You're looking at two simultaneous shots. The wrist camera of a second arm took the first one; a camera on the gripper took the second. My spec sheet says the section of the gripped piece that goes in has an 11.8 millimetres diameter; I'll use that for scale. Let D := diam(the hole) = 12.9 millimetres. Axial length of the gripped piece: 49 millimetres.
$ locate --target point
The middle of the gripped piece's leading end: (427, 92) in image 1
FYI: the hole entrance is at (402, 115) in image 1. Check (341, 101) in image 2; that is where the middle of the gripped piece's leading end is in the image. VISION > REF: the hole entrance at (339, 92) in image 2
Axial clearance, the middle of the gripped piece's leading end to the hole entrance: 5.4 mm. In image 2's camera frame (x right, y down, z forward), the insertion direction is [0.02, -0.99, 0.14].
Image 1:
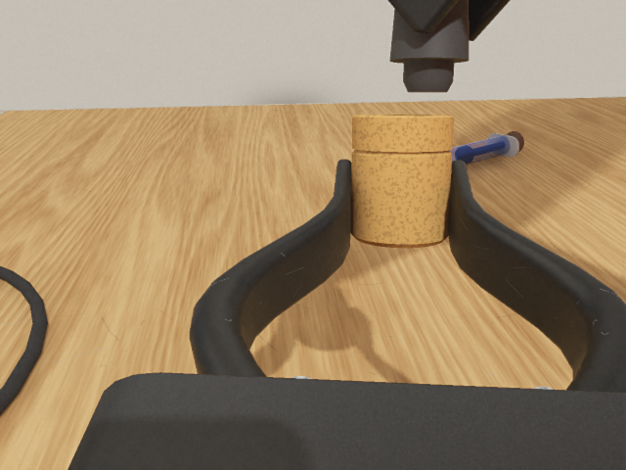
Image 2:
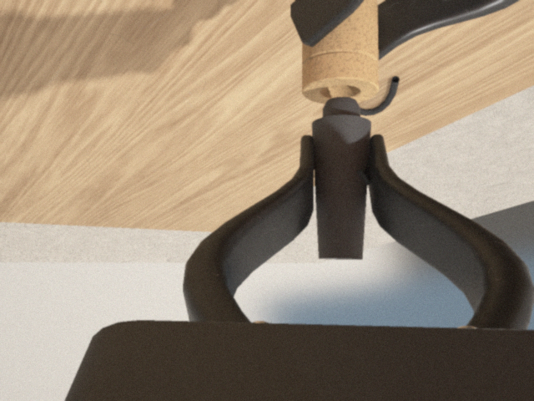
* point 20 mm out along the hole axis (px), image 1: (405, 30)
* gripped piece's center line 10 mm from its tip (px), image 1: (429, 48)
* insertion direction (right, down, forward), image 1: [0.00, 0.98, 0.21]
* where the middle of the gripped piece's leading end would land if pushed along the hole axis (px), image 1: (426, 115)
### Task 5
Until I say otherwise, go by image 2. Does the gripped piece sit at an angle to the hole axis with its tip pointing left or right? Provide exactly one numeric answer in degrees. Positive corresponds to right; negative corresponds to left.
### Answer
1
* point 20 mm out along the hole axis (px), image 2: (340, 152)
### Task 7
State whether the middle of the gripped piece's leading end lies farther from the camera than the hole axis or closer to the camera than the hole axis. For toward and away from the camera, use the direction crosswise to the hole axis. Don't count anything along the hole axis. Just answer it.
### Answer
closer
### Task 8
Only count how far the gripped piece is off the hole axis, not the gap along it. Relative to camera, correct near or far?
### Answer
Far
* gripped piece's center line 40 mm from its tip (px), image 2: (340, 230)
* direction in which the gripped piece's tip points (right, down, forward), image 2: [0.03, -0.99, 0.14]
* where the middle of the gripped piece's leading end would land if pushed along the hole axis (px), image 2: (341, 85)
